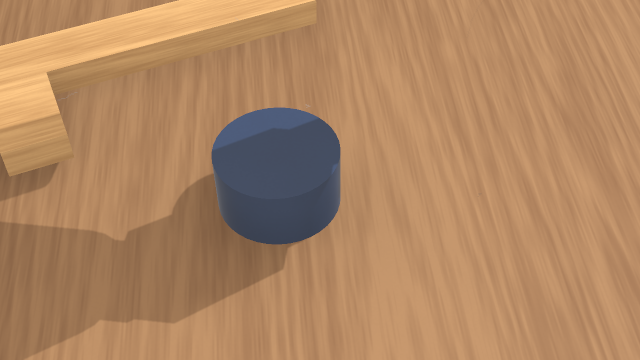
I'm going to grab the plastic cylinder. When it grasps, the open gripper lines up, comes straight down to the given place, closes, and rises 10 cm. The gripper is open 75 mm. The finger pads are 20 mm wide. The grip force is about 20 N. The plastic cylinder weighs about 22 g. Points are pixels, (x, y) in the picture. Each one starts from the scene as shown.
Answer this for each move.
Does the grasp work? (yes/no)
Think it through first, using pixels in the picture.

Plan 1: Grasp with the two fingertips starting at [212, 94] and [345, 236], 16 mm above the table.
Way in: clear.
The fingers overlap it by 5 mm from their tips.
Width at the pads: 39 mm
Once gripped, the pads press on it head-on.
Weight: about 22 g
Center of mass: [277, 174], 0 mm horizontally from the middle of where it's gripped
The pads can hold that.
Answer: yes

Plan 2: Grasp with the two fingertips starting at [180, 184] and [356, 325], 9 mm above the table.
Way in: clear.
The fingers overlap it by 12 mm from their tips.
They only catch its edge, so the first finger pushes it aside.
Answer: no

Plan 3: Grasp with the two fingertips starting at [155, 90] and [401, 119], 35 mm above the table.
Way in: clear.
Between the pads: nothing. They close 14 mm short of it.
Answer: no
